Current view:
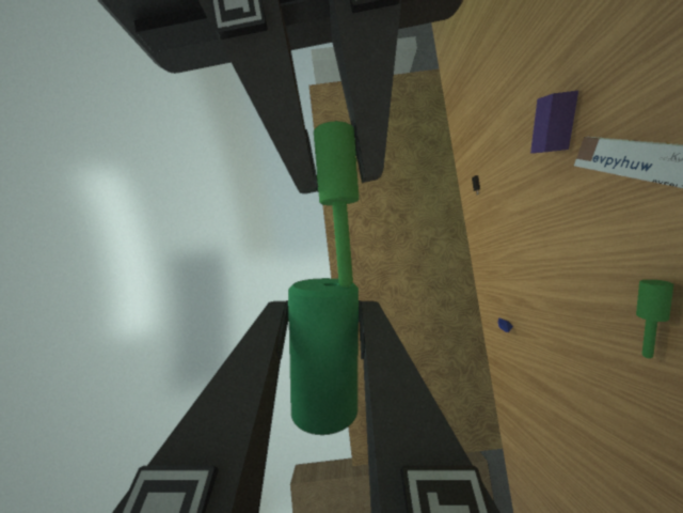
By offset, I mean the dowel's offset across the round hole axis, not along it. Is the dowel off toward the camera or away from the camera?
toward the camera
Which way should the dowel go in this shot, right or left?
It should go left.
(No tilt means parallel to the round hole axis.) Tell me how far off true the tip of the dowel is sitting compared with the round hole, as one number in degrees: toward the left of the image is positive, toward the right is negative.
-4.7°
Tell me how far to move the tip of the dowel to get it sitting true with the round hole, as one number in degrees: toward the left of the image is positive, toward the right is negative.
4.7°
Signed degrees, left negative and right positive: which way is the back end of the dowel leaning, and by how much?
-4.7°
